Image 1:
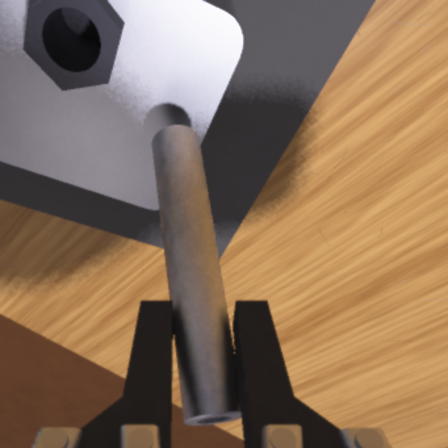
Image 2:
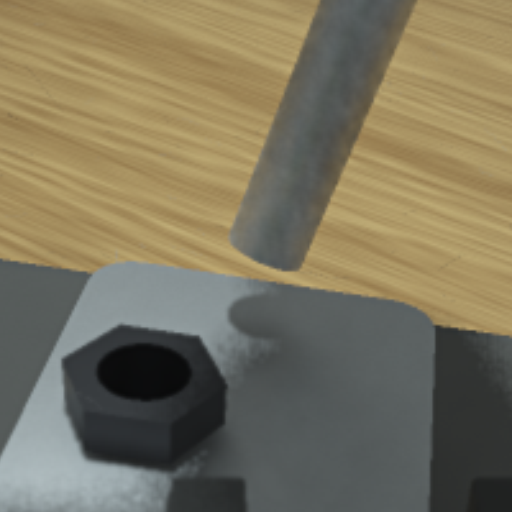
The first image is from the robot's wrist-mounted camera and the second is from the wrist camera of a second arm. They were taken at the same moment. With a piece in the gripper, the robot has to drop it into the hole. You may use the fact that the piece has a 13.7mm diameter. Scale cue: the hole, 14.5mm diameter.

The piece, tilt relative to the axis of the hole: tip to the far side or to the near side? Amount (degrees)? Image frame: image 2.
near side, 11°
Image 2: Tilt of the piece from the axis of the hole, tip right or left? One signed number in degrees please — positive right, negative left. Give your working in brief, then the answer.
Tip at x=264, y=251
30 mm back along its center line: x=335, y=81
If it were straight, that would be at x=279, y=78
The difference has a component of 59.0 px right
At about 6.4 px/mm, that's 59.0 / 6.4 = 9.2 mm
Its back end leans asin(9.2 / 30) = 18° that way, so its tip points left
Answer: -18
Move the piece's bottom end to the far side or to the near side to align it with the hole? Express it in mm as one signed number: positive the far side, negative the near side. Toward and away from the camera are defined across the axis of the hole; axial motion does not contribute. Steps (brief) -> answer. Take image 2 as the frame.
Image 2: tip at x=264, y=251, hole at x=144, y=371
Image 1: tip at x=175, y=143, hole at x=71, y=41
Let g be the gap along the axis, d the offset away from image 2's camera, and s the offset to the right in image 2
s ≈ 18.7 mm
In image 2 it looks 20.7 mm out along the axis: 0.79 g + 0.61 d - 0.05 s = 20.7
In image 1 it looks 35.5 mm across the axis (right is positive): 0.92 d + 0.4 s = 35.5
Solving: g = 3.9 mm, d = 30.5 mm
Answer: -30.5
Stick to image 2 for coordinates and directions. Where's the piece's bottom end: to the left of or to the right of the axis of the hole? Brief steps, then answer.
Tip at x=264, y=251, hole at x=144, y=371
Gap along the axis ≈ 3.8 mm
Pushed straight in, it lands at x=263, y=271
Its miss has a component of 114.3 px right
Scale that way ≈ 6.11 px/mm
Offset = 114.3 / 6.11 = 18.7 mm
Answer: right
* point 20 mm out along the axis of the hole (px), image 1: x=57, y=71
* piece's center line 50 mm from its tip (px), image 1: x=197, y=302
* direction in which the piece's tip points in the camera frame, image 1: [-0.11, -0.92, 0.37]
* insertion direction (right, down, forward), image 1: [0.00, -0.75, 0.67]
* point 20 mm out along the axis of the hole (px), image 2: x=142, y=256
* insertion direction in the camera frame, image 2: [-0.10, 0.70, 0.70]
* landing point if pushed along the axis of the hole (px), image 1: x=175, y=136
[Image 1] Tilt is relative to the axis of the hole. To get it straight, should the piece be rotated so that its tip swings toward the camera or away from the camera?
Away from the camera
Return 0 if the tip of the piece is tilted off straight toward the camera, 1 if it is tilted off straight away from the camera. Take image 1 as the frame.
0
